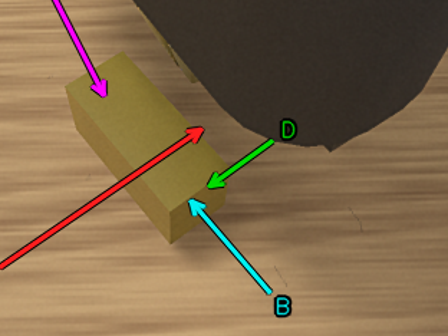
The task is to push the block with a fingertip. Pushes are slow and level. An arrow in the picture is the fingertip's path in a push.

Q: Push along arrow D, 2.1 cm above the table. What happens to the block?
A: It slides, and turns clockwise by about 20° (seen from above).
